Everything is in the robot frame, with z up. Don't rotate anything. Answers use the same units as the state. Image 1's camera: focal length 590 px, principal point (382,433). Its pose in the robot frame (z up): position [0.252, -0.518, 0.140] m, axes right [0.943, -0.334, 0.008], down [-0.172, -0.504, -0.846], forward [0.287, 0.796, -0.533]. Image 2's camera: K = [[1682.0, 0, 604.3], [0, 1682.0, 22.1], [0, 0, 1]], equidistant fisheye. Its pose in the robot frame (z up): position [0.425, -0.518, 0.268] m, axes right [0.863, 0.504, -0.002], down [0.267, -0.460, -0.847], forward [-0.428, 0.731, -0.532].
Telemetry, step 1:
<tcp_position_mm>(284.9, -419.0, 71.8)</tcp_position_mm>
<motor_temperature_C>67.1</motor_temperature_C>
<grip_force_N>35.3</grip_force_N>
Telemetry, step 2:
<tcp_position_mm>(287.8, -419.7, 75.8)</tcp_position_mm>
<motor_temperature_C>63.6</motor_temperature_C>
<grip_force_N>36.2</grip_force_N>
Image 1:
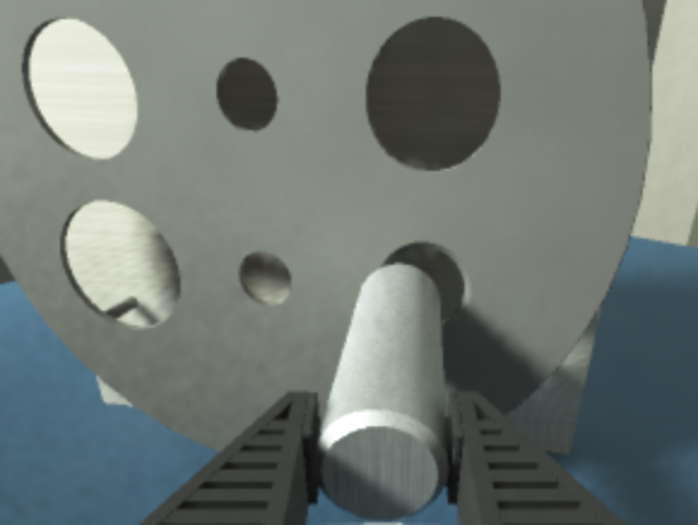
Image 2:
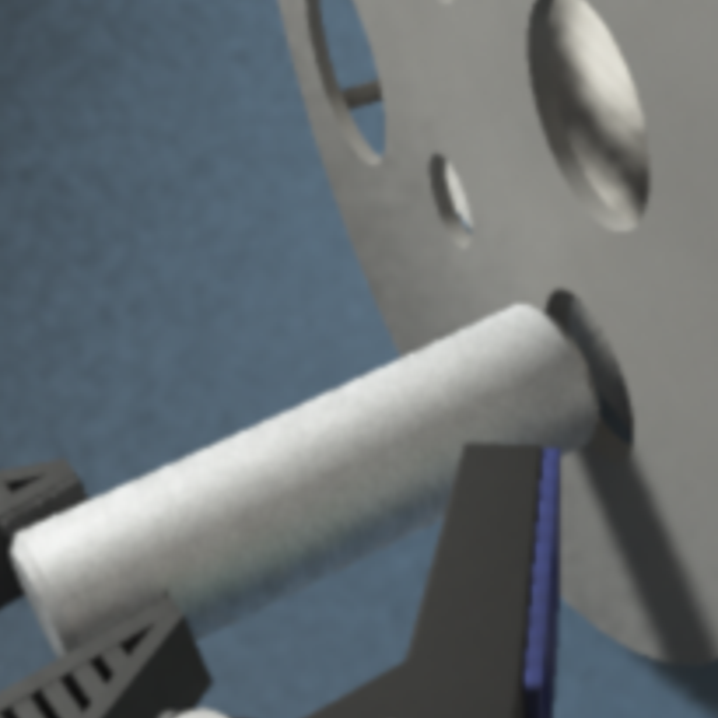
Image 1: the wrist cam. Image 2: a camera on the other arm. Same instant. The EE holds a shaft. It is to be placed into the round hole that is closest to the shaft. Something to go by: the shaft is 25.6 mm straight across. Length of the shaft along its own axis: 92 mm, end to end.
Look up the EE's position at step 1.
(284.9, -419.0, 71.8)

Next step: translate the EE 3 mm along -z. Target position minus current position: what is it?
(0.0, 0.0, -3.0)
